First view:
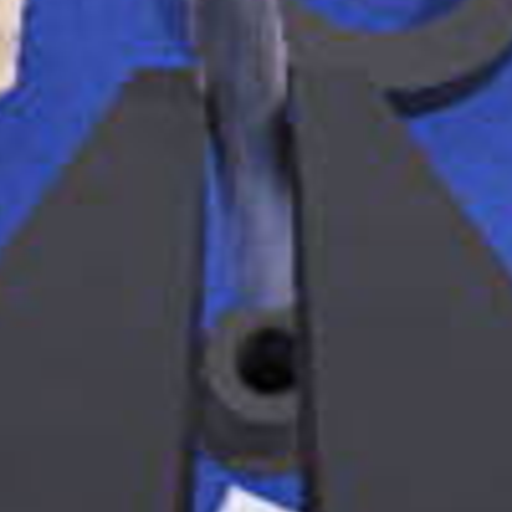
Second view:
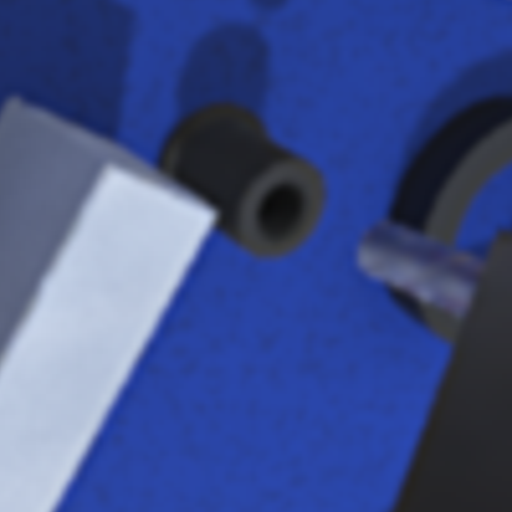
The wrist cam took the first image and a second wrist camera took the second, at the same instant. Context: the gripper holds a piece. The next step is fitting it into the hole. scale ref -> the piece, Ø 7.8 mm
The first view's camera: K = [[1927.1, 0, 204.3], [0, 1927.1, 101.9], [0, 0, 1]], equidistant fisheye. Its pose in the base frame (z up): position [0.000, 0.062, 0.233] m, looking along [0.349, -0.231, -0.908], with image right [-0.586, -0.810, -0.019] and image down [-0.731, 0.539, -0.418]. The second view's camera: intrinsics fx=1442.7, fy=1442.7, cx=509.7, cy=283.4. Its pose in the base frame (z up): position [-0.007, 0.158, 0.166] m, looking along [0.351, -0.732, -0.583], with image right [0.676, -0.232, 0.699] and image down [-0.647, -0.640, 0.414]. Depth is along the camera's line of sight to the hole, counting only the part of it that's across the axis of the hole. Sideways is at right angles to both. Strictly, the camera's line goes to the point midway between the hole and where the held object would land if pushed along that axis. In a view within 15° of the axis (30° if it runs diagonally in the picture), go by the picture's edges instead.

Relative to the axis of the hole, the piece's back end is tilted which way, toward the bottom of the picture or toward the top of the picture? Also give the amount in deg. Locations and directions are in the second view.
up, 7°
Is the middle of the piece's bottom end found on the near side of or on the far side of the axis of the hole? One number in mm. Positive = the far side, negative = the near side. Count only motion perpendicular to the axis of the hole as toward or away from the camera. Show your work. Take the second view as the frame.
The second view: tip at [373, 245], hole at [284, 210]
The first view: tip at [270, 281], hole at [270, 359]
Let g be the gap along the axis, d the offset away from the second view's camera, and s the offset downward in the second view
s ≈ -2.5 mm
In the second view it looks 12.9 mm out along the axis: 0.71 g + 0.7 d + 0.01 s = 12.9
In the first view it looks 8.6 mm out along the axis: 0.29 g + 0.85 d - 0.45 s = 8.6
Solving: g = 14.4 mm, d = 3.9 mm
Answer: 3.9
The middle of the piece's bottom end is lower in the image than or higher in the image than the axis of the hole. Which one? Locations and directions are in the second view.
higher
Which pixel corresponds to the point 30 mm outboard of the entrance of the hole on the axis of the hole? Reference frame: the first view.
[274, 272]
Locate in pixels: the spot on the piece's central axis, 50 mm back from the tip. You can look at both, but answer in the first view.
[237, 34]
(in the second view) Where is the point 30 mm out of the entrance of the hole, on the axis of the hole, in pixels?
[423, 298]
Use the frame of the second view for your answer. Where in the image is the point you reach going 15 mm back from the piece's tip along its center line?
[455, 280]
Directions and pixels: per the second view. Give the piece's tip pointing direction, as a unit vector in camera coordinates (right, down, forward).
[-0.78, -0.33, 0.53]
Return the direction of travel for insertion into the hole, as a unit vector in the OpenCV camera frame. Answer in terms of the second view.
[-0.70, -0.41, 0.58]
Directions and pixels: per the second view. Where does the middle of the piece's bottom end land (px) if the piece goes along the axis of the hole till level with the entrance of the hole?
[309, 205]
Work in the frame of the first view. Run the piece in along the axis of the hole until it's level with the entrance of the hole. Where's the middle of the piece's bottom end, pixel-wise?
[268, 321]
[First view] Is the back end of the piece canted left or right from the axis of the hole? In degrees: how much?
left, 4°
